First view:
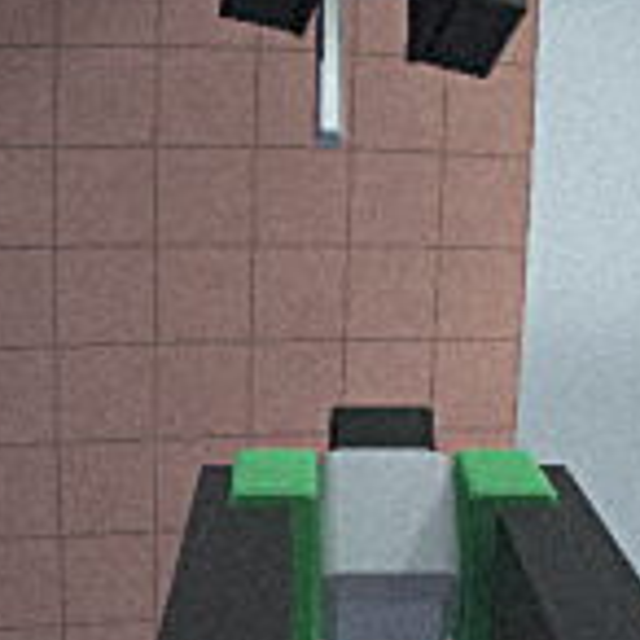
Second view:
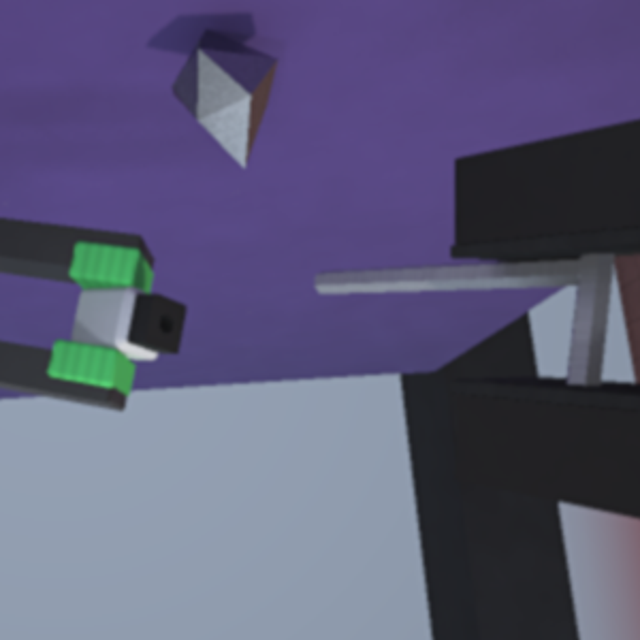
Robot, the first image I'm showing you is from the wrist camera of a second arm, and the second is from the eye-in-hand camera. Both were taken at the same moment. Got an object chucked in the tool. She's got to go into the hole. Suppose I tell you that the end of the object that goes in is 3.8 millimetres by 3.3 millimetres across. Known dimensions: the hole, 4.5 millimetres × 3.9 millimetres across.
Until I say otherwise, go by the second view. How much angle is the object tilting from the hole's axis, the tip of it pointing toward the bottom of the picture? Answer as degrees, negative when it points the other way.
0

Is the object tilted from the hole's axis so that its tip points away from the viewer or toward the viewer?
away

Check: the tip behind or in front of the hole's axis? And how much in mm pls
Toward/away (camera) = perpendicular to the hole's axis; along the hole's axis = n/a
in front, 7.0 mm

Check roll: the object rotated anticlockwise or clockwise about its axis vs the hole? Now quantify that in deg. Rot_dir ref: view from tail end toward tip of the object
Hard to tell from this view: probably between 13 degrees clockwise and 26 degrees anticlockwise. I'd look again from closer, or from another side.
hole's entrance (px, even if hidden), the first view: x=379, y=437
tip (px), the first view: x=328, y=139
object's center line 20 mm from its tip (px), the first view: x=330, y=44
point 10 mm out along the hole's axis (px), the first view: x=376, y=370
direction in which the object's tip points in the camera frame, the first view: [-0.02, 0.87, -0.49]
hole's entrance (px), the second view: x=166, y=323
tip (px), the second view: x=320, y=282
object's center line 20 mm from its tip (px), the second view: x=435, y=277
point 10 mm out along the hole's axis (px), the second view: x=203, y=324
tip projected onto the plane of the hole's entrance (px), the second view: x=142, y=288
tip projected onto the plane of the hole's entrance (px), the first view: x=335, y=382
